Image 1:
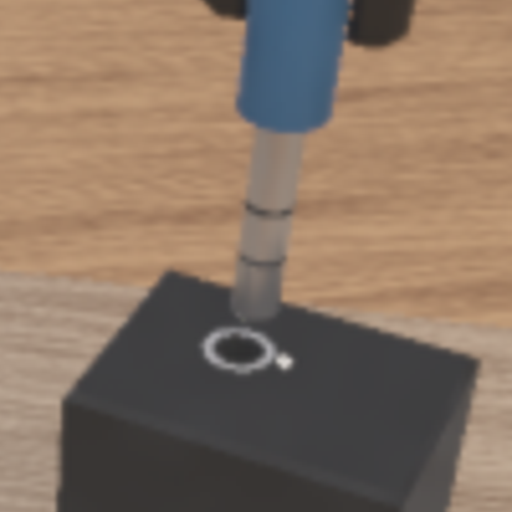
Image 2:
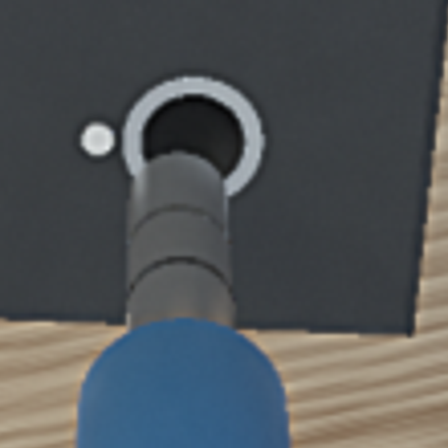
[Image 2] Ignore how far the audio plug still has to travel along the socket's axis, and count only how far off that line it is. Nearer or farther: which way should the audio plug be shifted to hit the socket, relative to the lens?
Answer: Nearer
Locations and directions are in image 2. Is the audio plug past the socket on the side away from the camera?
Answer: Yes
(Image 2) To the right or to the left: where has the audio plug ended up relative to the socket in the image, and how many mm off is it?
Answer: To the left, 1.2 mm
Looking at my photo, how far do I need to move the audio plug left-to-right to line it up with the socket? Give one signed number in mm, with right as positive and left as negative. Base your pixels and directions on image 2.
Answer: +1.2 mm
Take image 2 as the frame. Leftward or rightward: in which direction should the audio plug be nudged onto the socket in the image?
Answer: Rightward
